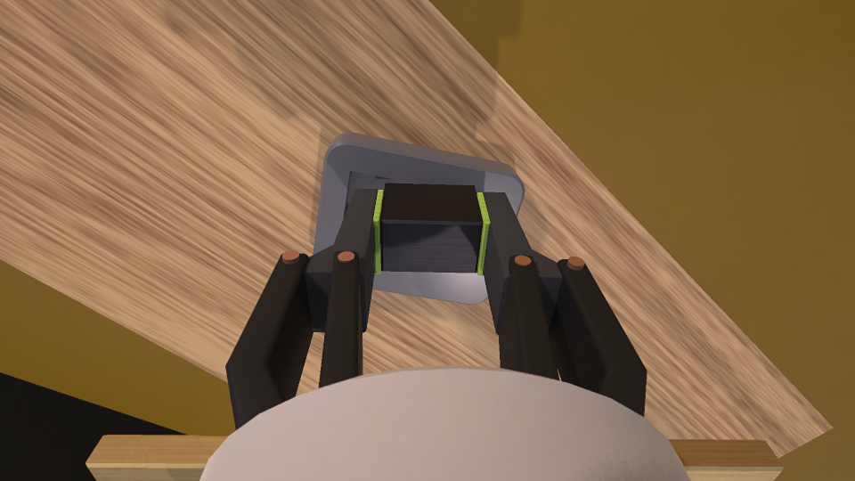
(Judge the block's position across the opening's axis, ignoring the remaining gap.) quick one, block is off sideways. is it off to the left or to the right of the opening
to the right
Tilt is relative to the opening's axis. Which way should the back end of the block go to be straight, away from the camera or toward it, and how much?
Toward the camera, 6.2 degrees.
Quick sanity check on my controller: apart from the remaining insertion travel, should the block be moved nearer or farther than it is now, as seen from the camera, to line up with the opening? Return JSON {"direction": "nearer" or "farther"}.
{"direction": "farther"}
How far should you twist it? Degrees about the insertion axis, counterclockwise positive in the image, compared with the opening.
-10.2
